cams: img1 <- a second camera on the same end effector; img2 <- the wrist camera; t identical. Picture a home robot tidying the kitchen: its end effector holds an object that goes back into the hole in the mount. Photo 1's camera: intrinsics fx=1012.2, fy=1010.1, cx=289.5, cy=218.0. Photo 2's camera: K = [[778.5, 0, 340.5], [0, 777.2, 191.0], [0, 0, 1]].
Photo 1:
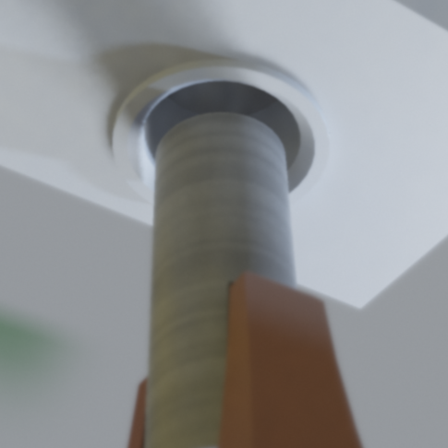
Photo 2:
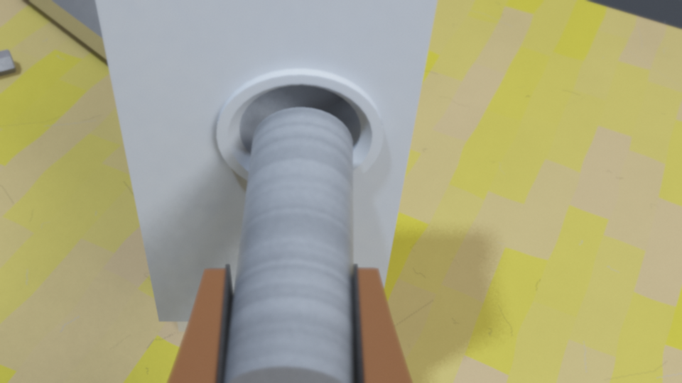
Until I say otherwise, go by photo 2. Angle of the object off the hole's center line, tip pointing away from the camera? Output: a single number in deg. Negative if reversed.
1.0
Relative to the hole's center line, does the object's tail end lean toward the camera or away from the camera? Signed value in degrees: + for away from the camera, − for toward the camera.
-1.0
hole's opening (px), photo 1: (221, 150)
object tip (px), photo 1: (220, 161)
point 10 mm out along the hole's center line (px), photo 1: (220, 201)
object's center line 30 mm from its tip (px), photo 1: (225, 329)
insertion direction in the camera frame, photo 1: [-0.03, -0.74, 0.67]
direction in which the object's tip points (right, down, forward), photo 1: [-0.07, -0.73, 0.68]
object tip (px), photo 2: (302, 145)
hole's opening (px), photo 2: (300, 139)
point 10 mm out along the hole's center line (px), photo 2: (300, 178)
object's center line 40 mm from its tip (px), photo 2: (292, 328)
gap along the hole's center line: 2 mm
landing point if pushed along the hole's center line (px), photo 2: (302, 138)
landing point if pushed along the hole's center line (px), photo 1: (220, 153)
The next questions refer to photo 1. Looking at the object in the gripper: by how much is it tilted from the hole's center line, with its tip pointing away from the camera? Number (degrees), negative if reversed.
1.5
